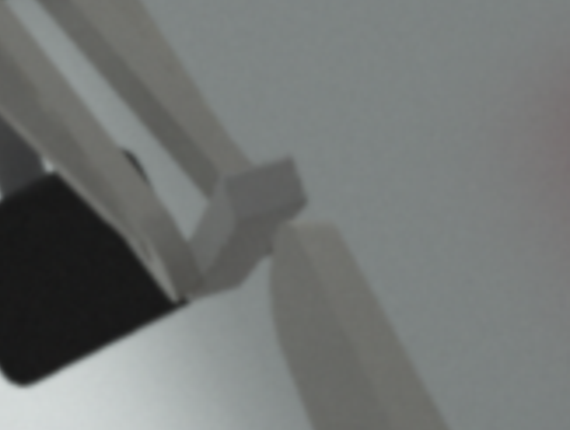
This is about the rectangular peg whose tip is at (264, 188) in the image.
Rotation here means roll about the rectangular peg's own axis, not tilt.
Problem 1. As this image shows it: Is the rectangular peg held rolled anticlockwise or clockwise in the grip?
clockwise
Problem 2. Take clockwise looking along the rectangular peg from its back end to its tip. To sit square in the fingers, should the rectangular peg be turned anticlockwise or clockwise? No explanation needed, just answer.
clockwise
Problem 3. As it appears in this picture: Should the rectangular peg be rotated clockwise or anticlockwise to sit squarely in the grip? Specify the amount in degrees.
anticlockwise, 10°
